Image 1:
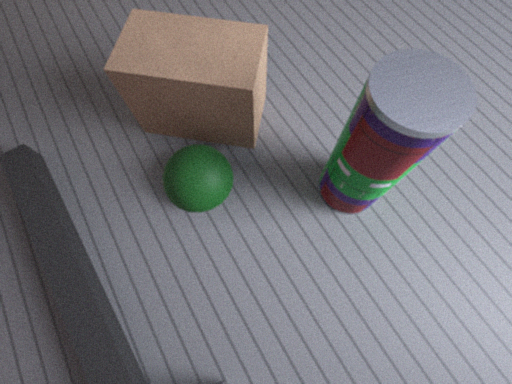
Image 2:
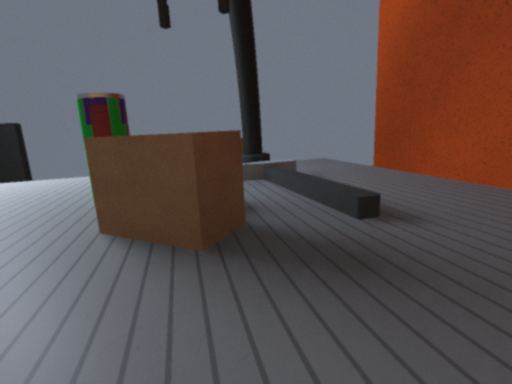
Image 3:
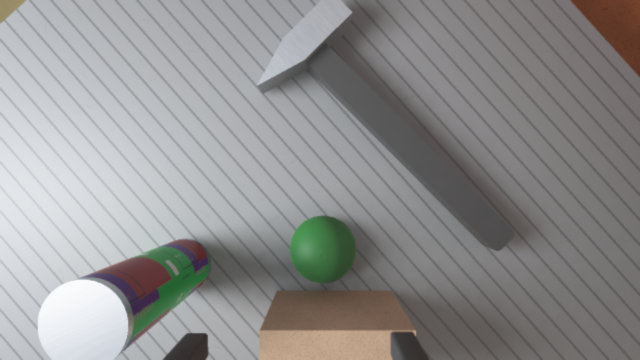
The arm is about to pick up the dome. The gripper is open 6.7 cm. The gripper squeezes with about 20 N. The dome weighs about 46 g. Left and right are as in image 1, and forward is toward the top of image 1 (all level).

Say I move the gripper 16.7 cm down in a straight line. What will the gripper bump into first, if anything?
Nothing
